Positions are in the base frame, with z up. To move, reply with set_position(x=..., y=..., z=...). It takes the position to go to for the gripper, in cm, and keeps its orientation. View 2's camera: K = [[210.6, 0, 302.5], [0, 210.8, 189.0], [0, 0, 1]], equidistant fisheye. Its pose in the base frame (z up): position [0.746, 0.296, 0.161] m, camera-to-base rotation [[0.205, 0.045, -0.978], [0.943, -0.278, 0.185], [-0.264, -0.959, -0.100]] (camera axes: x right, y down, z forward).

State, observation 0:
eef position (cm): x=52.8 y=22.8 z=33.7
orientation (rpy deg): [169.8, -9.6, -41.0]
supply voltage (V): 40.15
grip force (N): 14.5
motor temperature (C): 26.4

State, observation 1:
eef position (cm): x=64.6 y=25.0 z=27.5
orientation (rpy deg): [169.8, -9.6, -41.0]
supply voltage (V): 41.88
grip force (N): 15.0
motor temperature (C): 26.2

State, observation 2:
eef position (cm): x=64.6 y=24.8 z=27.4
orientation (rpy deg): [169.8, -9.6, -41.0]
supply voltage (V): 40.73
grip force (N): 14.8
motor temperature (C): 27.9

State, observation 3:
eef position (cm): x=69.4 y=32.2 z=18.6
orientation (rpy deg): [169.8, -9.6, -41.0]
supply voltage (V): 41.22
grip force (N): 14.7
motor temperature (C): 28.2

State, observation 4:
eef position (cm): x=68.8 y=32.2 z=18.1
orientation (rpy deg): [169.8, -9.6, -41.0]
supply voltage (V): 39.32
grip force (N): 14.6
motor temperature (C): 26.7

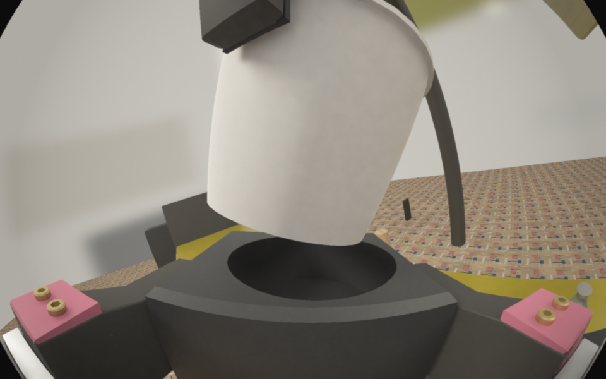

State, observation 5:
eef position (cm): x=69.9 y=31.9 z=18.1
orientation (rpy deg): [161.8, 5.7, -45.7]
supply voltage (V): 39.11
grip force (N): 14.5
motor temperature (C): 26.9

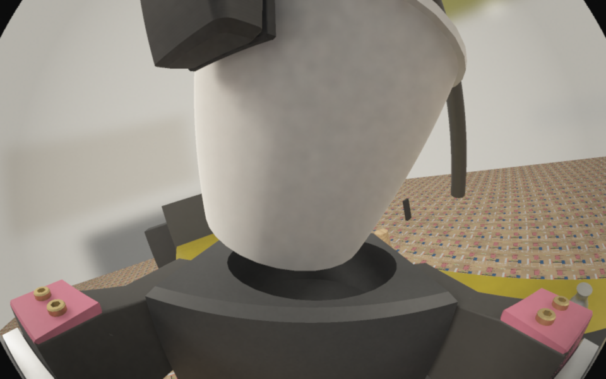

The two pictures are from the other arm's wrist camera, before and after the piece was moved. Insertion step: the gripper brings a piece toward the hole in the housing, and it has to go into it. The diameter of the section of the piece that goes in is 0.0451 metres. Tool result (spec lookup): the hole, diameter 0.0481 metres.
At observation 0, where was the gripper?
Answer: x=52.8 y=22.8 z=33.7
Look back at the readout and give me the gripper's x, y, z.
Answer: x=69.9 y=31.9 z=18.1
